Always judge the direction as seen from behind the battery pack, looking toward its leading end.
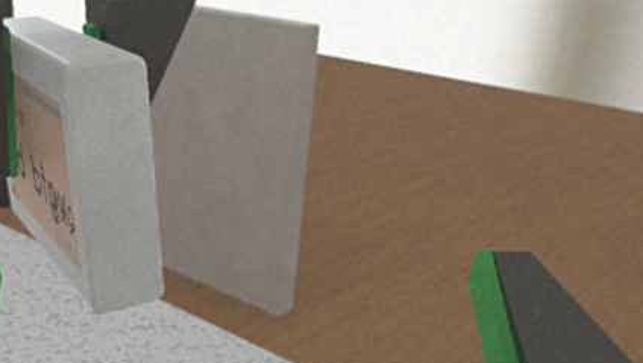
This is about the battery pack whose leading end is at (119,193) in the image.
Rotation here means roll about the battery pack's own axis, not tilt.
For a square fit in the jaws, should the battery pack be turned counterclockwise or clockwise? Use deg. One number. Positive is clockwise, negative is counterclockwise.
-5.3

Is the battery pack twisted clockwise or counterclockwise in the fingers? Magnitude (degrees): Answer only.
5.3° clockwise

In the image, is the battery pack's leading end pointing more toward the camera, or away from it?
toward
